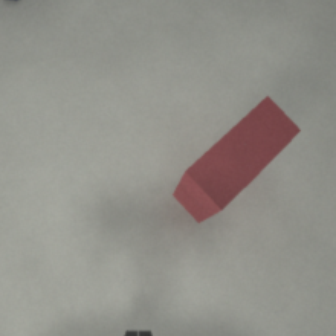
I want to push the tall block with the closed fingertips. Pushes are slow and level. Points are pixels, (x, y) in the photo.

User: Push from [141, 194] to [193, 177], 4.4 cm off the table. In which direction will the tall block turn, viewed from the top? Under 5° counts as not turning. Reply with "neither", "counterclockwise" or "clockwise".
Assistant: neither
